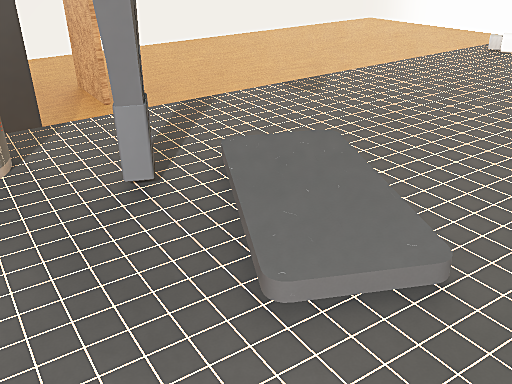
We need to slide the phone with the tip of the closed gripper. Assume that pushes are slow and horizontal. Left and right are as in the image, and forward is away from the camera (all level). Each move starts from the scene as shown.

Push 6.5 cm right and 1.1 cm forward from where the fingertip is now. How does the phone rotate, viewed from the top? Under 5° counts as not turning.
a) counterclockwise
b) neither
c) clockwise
c

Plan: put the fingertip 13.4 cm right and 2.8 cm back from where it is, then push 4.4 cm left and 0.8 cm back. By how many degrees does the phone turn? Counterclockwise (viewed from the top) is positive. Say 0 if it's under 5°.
-7

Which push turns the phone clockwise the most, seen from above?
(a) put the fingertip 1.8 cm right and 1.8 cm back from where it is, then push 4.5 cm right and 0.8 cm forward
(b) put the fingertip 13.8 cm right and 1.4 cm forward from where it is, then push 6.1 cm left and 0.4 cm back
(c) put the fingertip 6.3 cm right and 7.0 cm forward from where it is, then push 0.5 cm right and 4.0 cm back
(a)

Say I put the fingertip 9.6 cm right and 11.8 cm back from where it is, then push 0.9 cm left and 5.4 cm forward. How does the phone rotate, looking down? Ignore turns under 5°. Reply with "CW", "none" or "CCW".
none

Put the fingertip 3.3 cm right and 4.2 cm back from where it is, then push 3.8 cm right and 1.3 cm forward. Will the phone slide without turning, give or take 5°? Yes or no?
Yes

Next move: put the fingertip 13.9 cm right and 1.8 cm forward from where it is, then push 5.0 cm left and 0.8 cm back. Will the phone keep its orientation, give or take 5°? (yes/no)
no
